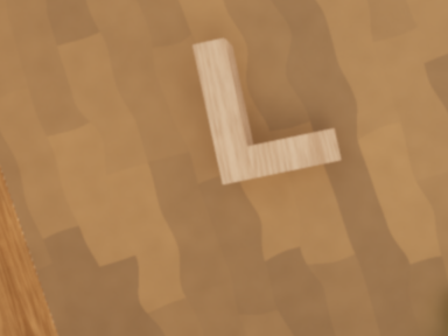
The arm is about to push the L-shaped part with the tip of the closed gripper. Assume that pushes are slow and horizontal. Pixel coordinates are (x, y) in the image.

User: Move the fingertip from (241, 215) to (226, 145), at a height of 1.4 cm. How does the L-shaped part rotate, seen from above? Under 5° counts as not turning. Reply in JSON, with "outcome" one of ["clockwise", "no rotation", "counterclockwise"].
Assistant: {"outcome": "clockwise"}
